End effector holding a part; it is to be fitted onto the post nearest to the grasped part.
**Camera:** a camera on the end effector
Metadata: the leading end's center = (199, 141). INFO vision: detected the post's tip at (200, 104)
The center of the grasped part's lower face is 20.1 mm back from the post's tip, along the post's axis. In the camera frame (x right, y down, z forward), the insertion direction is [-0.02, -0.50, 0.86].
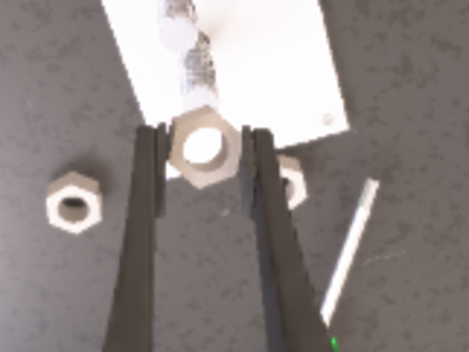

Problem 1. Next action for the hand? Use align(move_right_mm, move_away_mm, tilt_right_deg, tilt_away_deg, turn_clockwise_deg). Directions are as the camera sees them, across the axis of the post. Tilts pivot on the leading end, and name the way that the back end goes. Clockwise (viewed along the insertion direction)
align(1.3, 0.6, -9, 15, 0)
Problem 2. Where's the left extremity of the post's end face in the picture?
(182, 106)
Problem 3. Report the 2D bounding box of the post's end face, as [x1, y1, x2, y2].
[182, 87, 219, 120]
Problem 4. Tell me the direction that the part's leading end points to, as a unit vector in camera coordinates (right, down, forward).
[-0.15, -0.25, 0.96]
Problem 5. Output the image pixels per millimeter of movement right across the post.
3.9
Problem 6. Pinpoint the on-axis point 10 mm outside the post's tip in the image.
(203, 122)
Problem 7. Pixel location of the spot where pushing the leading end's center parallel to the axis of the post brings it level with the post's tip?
(195, 102)
